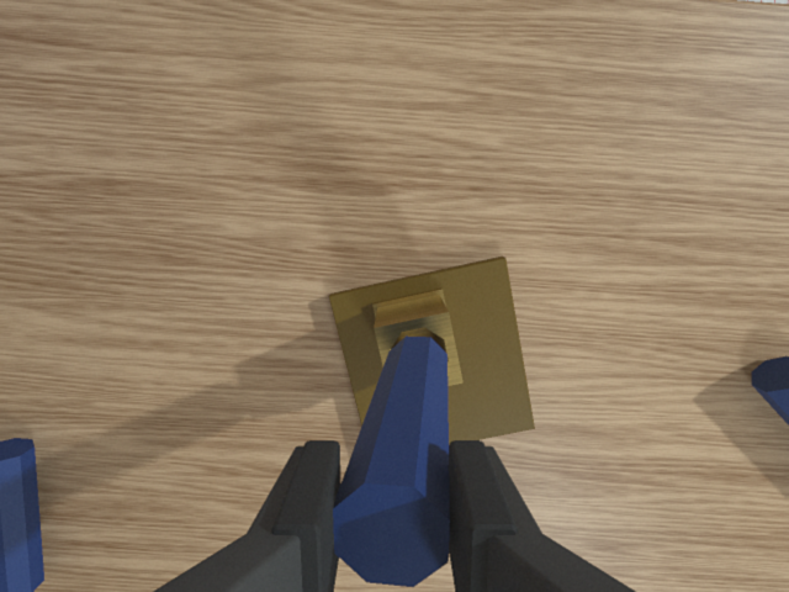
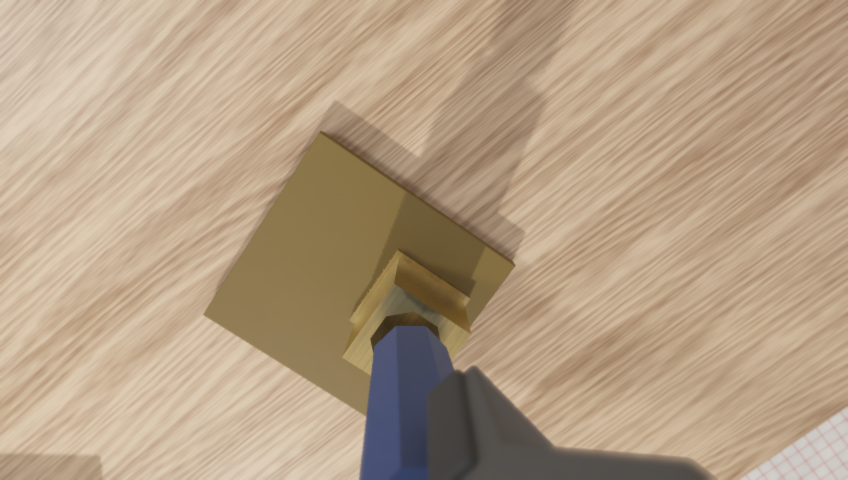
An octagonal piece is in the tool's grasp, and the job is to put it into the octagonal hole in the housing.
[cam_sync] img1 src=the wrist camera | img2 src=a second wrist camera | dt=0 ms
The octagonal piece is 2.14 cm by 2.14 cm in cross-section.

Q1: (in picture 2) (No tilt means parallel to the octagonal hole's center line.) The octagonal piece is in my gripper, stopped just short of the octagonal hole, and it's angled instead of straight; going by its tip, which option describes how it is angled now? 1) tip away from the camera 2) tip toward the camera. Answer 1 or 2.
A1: 1
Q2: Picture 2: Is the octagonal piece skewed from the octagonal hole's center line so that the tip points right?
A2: no
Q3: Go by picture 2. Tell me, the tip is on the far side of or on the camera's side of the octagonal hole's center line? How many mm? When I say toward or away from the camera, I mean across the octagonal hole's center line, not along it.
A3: camera's side, 0.3 mm
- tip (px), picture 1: (417, 364)
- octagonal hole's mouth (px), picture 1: (419, 355)
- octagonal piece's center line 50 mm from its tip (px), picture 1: (405, 440)
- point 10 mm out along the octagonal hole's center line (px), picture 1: (420, 364)
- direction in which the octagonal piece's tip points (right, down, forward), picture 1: [0.12, -0.23, 0.97]
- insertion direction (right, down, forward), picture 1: [0.00, -0.19, 0.98]
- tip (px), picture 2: (410, 361)
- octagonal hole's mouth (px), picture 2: (406, 346)
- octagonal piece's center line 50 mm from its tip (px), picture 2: (418, 438)
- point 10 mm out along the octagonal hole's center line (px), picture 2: (405, 359)
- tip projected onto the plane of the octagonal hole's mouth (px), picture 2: (411, 345)
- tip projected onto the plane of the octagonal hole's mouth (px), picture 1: (416, 353)
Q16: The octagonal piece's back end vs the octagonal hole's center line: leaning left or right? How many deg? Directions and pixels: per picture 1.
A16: left, 7°
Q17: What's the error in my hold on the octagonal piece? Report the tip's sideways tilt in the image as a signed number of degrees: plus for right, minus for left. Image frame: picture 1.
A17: 7°
